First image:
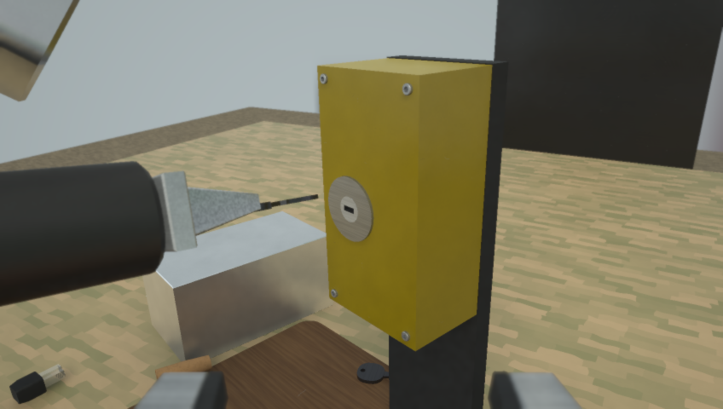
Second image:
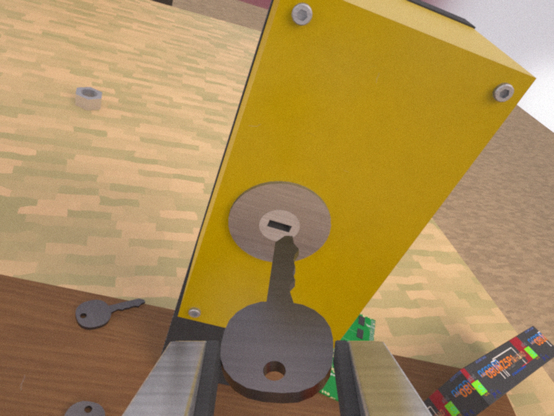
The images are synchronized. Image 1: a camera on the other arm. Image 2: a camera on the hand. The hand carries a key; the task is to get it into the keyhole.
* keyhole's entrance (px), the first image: [348, 209]
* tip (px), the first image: [317, 196]
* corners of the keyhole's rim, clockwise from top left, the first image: [343, 204], [353, 208], [354, 214], [344, 210]
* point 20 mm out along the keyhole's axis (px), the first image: [314, 220]
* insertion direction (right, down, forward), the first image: [0.76, -0.25, 0.60]
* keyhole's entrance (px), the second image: [279, 226]
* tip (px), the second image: [288, 238]
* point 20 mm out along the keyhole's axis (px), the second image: [277, 274]
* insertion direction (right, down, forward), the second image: [0.03, -0.61, 0.79]
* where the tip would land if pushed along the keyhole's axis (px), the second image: [289, 199]
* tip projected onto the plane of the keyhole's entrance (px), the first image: [347, 187]
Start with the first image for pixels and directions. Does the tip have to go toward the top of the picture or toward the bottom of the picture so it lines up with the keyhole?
down
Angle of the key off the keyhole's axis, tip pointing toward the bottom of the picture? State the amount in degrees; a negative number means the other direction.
5.4
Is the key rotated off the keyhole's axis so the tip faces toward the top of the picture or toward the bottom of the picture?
down
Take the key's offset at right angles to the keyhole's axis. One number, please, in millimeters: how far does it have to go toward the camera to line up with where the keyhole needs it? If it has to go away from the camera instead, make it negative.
-3.8 mm
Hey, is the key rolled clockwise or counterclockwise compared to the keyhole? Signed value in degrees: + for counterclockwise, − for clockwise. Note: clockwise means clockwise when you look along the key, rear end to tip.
19.2
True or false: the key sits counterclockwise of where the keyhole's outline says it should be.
True.
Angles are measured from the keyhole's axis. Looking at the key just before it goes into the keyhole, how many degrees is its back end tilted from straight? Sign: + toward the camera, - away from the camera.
-2.6°
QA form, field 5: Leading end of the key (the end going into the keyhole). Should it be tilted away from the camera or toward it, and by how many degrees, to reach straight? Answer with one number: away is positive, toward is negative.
2.6°
